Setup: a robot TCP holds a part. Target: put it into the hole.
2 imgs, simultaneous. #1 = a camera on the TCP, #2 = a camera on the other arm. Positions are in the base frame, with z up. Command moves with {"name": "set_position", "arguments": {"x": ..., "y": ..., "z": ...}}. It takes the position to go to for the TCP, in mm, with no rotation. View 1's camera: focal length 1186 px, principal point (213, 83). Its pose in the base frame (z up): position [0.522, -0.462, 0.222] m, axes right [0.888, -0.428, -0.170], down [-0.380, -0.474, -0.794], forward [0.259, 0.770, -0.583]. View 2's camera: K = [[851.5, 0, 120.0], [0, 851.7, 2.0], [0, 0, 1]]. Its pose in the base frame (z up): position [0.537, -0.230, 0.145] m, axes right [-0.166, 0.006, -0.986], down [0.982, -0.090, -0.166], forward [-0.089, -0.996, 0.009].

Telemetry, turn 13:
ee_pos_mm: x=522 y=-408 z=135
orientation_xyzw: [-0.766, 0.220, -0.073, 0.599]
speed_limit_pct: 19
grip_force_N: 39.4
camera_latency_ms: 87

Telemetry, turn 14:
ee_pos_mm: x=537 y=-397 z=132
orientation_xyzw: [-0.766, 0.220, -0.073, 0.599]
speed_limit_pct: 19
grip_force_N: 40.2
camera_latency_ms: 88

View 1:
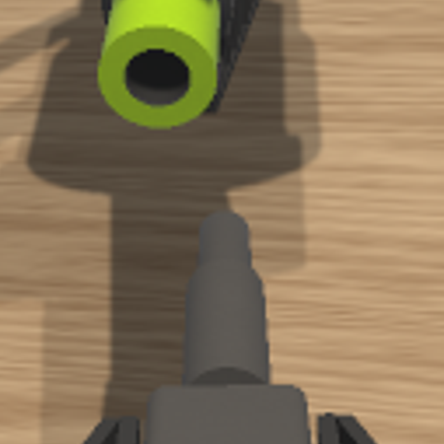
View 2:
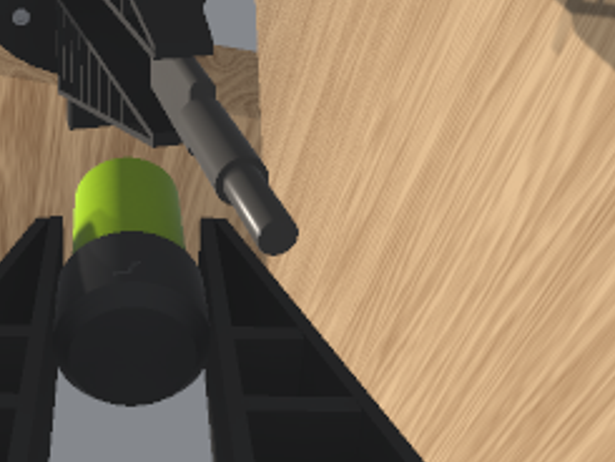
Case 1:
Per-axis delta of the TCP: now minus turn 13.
x=15 y=11 z=-3

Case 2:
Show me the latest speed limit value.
19%

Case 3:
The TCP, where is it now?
x=537 y=-397 z=132

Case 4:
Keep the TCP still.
{"name": "set_position", "arguments": {"x": 537, "y": -397, "z": 132}}
